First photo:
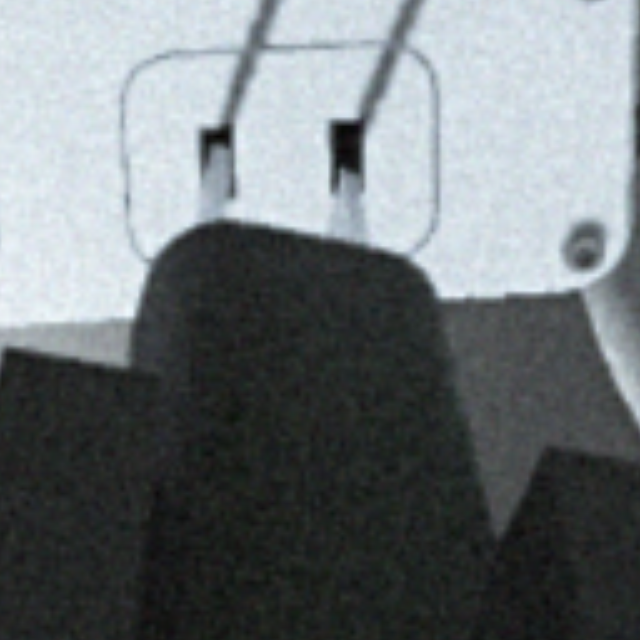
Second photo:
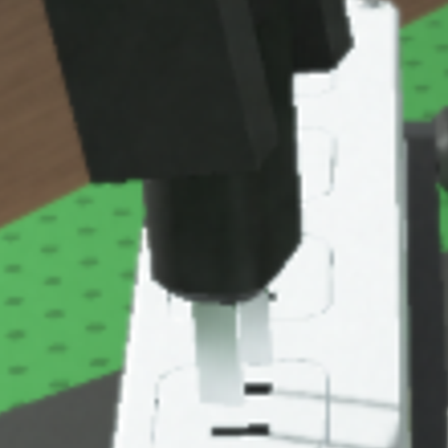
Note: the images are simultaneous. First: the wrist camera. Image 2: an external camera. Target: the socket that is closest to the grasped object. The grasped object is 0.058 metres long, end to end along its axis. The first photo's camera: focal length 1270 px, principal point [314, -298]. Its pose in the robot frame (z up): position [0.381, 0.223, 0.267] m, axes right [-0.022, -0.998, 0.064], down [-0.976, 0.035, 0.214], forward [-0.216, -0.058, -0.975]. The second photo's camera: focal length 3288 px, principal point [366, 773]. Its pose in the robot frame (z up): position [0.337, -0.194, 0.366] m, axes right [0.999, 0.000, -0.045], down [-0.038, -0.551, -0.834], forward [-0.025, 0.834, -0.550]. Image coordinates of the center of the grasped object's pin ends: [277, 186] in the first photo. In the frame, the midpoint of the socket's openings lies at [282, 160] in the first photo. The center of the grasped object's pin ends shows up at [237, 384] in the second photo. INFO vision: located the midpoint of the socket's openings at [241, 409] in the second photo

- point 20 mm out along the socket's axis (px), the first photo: [291, 297]
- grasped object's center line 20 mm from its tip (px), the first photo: [286, 333]
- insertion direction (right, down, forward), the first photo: [-0.06, -0.21, 0.97]
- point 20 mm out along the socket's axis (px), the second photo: [232, 279]
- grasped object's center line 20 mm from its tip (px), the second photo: [227, 253]
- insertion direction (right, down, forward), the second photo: [0.05, 0.83, 0.55]
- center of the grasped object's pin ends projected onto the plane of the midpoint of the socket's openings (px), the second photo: [238, 408]
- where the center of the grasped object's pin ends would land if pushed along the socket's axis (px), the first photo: [276, 164]
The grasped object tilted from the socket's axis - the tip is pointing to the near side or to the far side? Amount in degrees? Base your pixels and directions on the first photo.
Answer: 0 deg
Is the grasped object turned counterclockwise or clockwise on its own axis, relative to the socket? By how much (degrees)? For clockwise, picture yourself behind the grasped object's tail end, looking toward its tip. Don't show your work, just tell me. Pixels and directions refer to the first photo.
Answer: 17 deg clockwise
